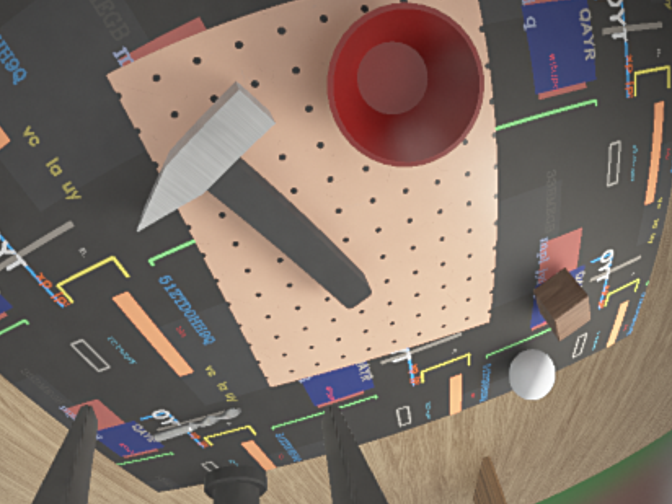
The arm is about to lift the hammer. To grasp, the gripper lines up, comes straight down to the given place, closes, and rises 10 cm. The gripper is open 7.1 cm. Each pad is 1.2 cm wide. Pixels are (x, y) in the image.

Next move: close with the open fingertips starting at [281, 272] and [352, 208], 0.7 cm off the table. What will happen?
It swings in the fingers, since they grip too far from its center of mass.
